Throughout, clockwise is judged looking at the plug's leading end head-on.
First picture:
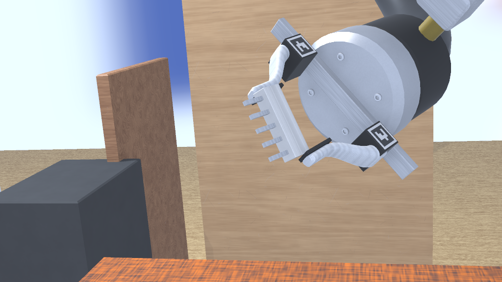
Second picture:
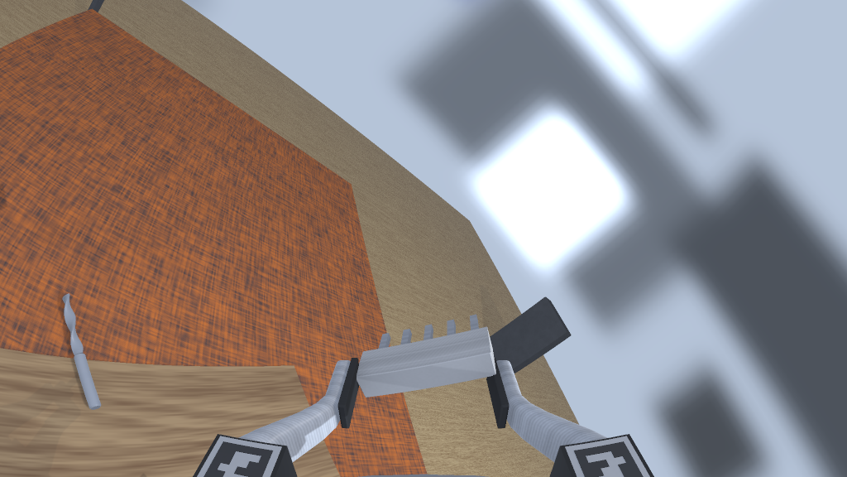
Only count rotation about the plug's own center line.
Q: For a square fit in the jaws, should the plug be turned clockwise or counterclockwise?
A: counterclockwise
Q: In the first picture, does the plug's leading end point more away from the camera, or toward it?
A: toward
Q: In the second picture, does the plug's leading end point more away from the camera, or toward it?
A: away
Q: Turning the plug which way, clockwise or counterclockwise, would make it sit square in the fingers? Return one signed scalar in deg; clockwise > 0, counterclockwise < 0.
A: -16
